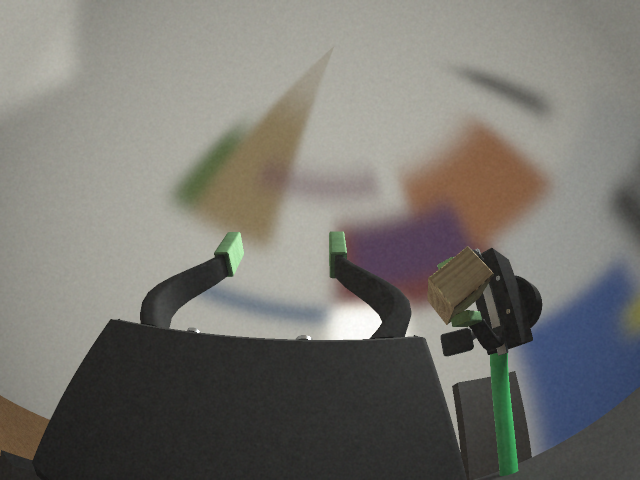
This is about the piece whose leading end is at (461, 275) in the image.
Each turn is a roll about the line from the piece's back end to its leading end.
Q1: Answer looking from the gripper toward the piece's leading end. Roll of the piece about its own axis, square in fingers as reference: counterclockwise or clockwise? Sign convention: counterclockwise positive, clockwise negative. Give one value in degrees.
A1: -25
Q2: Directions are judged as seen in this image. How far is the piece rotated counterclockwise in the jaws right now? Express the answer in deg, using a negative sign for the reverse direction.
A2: 25
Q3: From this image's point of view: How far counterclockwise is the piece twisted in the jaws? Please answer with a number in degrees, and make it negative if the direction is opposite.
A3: 25
